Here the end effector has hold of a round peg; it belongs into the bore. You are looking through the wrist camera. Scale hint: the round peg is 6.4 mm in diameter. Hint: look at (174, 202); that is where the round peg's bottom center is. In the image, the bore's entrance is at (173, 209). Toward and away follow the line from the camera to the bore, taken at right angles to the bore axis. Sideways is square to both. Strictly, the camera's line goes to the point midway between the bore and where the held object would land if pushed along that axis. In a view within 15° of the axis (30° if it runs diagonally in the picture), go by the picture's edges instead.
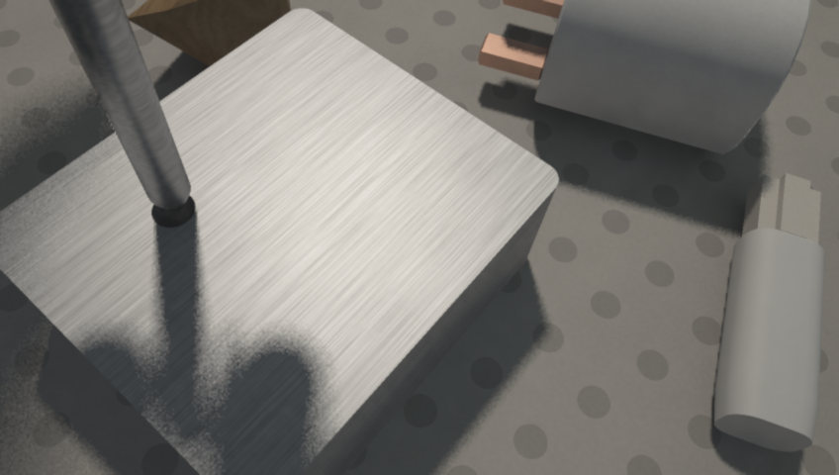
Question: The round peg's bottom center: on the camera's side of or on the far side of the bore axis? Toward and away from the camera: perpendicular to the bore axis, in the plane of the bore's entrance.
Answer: far side
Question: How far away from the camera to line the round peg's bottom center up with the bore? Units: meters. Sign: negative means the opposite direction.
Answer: -0.0009
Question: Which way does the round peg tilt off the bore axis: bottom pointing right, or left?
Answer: left
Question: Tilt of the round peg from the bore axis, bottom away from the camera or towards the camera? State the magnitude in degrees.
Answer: 4.1° away
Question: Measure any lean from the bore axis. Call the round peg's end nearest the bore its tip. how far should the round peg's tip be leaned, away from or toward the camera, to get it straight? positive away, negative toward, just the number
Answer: -4.1°
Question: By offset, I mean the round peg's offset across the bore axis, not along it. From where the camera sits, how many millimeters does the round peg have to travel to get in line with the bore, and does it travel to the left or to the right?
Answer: 0.6 mm, to the left
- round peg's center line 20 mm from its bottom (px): (139, 122)
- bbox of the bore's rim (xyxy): [151, 191, 195, 227]
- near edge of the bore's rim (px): (182, 225)
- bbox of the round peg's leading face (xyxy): [164, 194, 185, 211]
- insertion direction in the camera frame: [-0.05, 0.50, 0.86]
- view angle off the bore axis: 36.9°
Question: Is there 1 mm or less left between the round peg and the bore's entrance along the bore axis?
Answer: yes
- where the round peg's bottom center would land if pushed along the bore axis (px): (175, 203)
